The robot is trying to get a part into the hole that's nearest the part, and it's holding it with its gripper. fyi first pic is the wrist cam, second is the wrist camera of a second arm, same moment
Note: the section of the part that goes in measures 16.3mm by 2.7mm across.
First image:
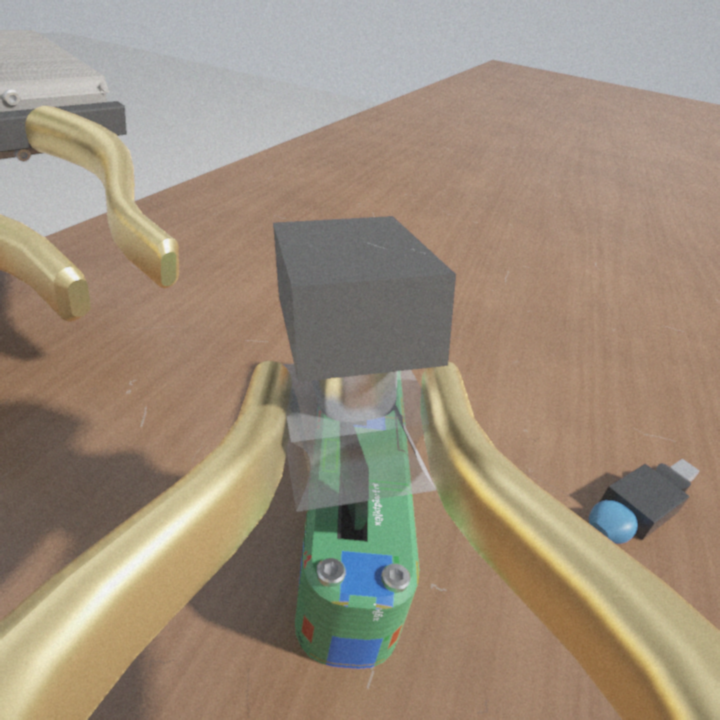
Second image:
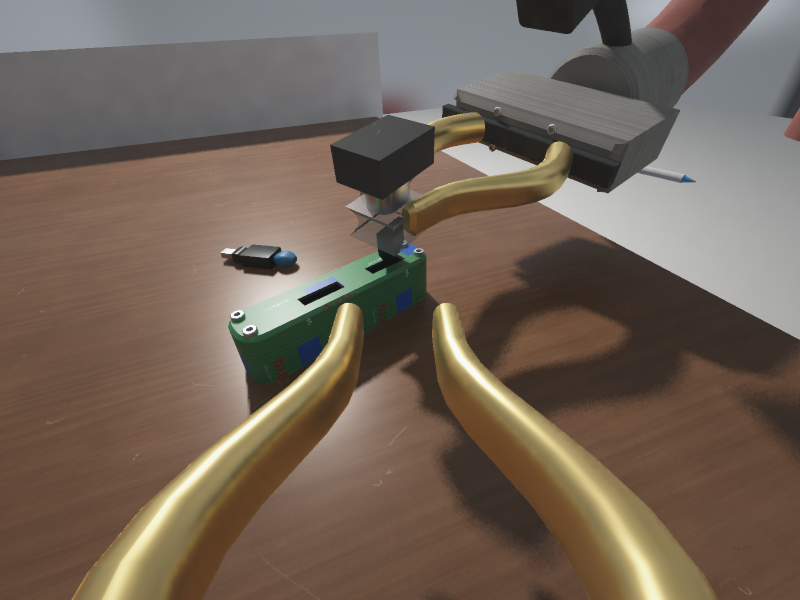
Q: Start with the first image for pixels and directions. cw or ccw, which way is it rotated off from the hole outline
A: ccw

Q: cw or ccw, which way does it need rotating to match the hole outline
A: cw

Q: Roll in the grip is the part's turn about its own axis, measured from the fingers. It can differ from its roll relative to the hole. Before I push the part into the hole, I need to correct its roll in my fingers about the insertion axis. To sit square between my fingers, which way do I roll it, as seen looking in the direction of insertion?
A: Clockwise

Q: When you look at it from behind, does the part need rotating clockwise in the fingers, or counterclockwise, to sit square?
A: clockwise
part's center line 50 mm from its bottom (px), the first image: (352, 296)
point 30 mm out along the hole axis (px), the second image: (380, 204)

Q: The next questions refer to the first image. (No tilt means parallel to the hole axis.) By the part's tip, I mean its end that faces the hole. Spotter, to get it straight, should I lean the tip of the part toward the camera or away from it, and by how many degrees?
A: Away from the camera, 5°

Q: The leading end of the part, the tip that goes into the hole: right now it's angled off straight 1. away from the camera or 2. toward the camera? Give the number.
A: 2
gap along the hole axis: 1.8 mm
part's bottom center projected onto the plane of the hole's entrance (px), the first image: (352, 518)
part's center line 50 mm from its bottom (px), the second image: (385, 158)

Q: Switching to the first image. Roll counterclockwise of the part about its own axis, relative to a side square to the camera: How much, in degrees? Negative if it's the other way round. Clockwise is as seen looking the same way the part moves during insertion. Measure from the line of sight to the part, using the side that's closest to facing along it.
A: 11
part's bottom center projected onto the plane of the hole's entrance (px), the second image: (392, 260)

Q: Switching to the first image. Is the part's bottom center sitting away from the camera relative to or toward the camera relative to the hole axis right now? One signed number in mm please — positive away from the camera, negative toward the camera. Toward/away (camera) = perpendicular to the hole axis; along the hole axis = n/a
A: -4.4

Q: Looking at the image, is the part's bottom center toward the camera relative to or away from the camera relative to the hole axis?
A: toward
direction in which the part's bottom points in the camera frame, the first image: [0.00, 0.88, 0.47]
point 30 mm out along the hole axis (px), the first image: (374, 399)
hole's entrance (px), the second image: (385, 263)
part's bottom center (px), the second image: (392, 257)
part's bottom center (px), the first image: (353, 512)
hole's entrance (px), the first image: (353, 502)

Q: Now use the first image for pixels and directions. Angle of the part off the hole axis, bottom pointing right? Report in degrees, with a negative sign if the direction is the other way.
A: 9

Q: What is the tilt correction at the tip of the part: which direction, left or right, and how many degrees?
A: Left, 9°
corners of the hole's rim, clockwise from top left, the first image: (343, 470), (364, 472), (364, 538), (340, 536)
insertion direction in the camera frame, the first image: [-0.14, 0.81, 0.56]
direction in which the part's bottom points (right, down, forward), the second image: [0.04, 0.69, 0.72]
